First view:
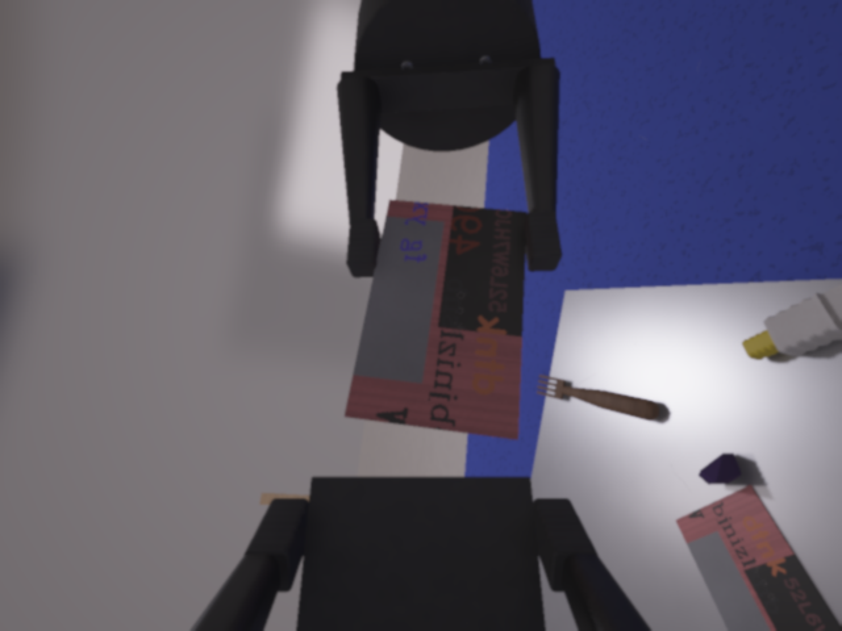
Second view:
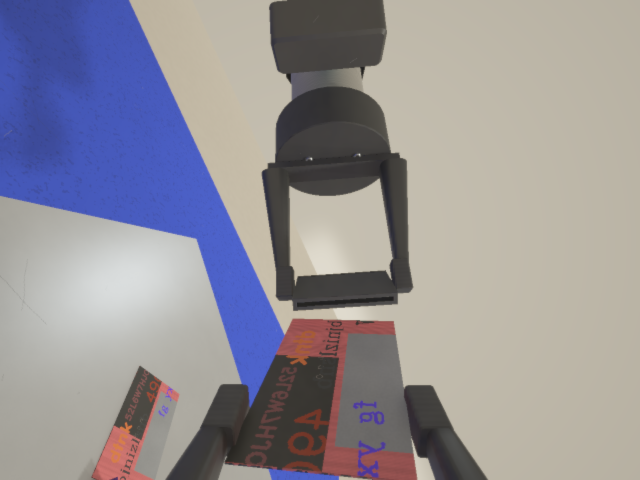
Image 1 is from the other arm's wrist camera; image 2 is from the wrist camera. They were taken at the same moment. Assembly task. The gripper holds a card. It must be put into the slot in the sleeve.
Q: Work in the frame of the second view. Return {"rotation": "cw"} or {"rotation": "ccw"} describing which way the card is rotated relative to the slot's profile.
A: {"rotation": "cw"}

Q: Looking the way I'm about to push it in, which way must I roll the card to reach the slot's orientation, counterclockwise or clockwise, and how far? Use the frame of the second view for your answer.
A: Counterclockwise, 2°.

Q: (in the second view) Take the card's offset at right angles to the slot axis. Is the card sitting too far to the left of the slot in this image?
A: Yes

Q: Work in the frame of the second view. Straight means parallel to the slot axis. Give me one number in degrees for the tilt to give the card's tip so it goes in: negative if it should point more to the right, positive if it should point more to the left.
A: +8°

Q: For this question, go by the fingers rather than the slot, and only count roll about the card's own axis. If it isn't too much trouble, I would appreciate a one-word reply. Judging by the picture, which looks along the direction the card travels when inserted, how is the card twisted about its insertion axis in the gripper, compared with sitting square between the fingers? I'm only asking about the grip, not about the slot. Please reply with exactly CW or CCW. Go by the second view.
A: CCW

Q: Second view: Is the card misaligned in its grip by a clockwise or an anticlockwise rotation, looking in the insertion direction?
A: Anticlockwise

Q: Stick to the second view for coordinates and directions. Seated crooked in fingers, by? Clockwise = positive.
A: -2°

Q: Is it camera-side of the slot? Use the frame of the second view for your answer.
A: No.

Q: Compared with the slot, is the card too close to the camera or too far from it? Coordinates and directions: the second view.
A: Too far

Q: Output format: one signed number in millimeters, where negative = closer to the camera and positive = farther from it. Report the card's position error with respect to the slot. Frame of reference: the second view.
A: 3.8
